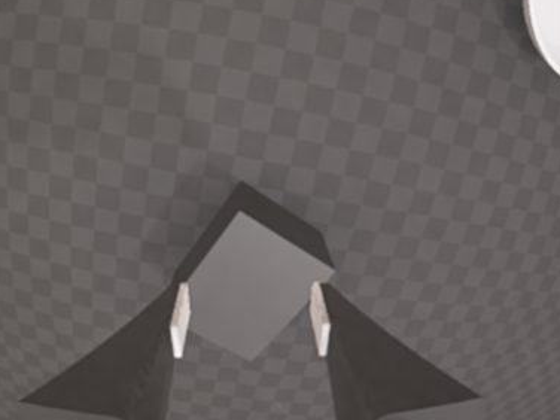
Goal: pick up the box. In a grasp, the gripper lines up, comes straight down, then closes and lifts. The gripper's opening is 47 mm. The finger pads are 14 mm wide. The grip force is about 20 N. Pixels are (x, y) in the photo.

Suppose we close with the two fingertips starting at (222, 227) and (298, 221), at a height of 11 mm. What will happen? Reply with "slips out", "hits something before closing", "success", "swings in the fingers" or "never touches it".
hits something before closing
